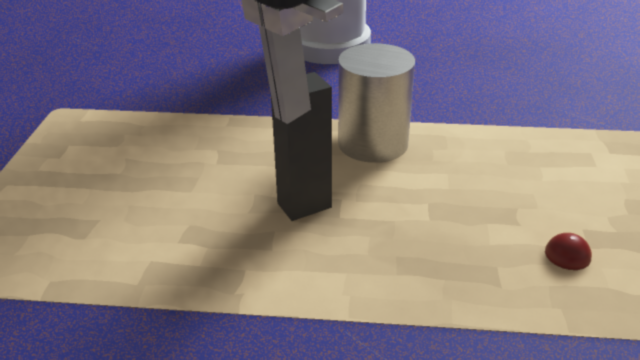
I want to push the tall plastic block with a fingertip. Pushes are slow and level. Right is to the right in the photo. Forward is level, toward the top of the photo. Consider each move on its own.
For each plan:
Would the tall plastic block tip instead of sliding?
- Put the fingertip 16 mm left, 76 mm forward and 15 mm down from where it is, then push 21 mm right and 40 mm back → Yes.
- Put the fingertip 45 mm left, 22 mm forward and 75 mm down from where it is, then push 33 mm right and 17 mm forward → No.
